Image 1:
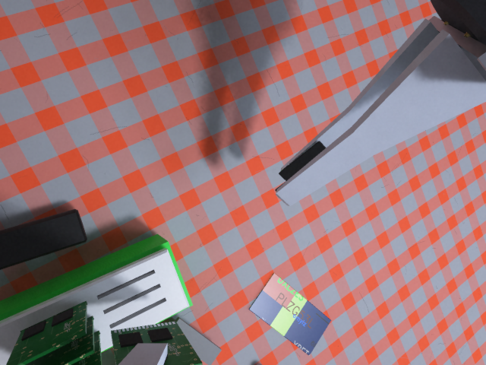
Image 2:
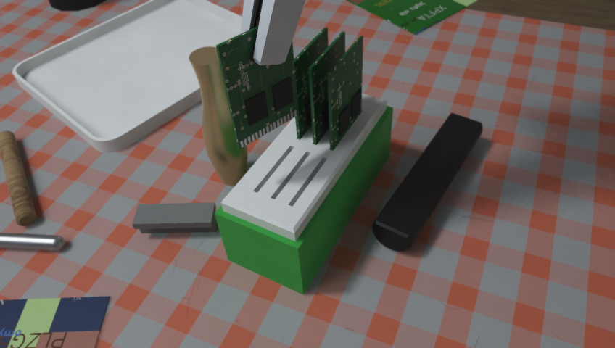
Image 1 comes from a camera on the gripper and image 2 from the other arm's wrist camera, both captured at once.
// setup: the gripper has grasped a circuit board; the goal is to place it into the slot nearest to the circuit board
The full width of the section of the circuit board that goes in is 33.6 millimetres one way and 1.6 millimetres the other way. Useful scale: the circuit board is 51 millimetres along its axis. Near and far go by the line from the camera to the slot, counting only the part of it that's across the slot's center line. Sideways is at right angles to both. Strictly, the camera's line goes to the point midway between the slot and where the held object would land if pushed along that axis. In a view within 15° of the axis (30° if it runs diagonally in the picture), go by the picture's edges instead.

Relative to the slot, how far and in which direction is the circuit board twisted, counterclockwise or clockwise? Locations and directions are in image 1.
It's twisted 20.7° clockwise.

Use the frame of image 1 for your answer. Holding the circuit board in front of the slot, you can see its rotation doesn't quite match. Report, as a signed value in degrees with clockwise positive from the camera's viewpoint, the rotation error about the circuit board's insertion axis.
+20.7 degrees
